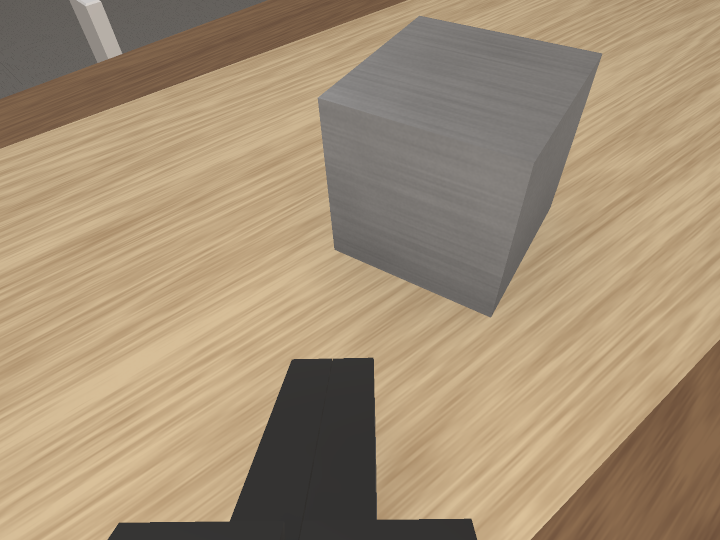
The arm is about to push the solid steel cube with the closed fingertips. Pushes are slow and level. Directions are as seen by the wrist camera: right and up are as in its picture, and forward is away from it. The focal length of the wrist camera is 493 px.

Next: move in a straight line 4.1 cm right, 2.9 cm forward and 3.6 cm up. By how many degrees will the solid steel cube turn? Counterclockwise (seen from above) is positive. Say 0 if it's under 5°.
25

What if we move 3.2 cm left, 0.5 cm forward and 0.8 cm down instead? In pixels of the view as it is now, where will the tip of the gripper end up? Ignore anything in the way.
(208, 425)

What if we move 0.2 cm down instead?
(334, 405)

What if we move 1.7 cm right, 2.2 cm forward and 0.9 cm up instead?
(398, 345)

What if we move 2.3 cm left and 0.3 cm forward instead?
(241, 392)

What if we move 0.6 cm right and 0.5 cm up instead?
(359, 376)
